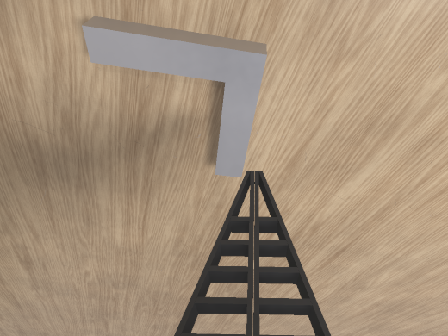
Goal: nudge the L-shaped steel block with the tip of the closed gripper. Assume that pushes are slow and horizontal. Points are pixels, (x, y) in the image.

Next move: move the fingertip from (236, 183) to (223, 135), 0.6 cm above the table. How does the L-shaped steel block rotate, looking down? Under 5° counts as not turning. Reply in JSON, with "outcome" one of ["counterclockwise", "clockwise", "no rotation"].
{"outcome": "no rotation"}
